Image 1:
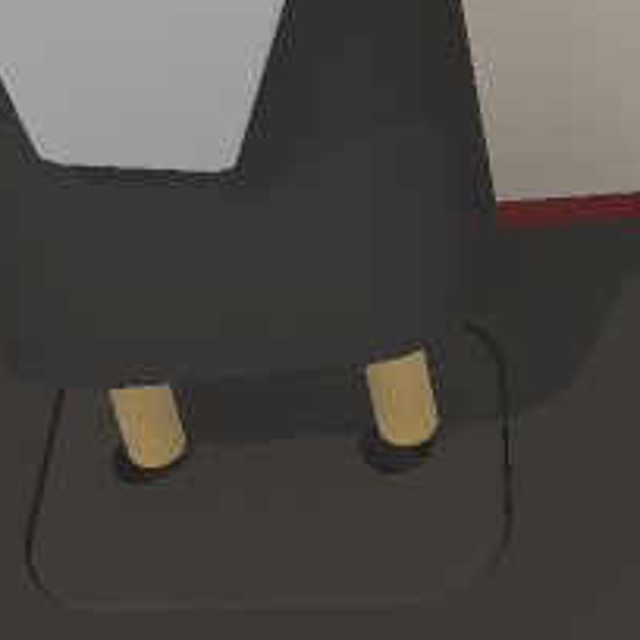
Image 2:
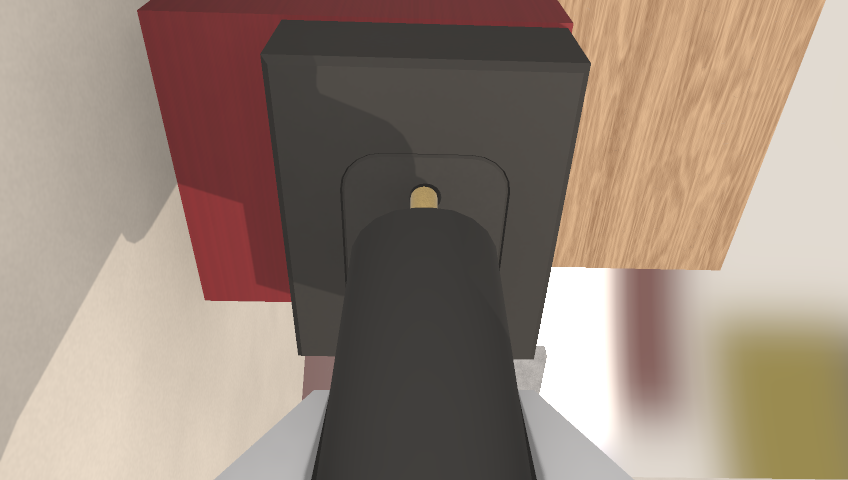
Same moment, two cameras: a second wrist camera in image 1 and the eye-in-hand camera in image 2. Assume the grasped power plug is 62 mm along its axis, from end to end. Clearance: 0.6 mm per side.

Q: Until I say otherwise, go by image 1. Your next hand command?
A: Shift the grasped power plug 1.1 mm to the left. Then slide it straight in.

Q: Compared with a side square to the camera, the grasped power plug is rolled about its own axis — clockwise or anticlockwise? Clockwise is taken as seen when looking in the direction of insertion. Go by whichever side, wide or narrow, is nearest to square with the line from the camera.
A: clockwise

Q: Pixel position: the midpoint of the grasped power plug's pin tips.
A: (281, 439)

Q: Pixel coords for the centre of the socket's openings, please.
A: (269, 451)

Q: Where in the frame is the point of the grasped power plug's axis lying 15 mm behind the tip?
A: (242, 287)

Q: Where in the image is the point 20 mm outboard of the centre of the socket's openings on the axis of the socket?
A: (221, 248)

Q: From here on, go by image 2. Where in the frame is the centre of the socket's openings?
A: (423, 243)

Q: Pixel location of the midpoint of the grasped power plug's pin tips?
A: (423, 242)

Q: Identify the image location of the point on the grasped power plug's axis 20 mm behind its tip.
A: (424, 323)

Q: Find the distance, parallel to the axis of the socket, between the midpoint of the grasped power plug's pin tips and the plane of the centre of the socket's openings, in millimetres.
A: 1.3 mm

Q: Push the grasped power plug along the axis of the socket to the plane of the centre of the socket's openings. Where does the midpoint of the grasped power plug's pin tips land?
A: (423, 237)

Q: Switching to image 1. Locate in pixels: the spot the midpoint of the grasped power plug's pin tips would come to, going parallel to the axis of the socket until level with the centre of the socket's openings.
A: (284, 451)
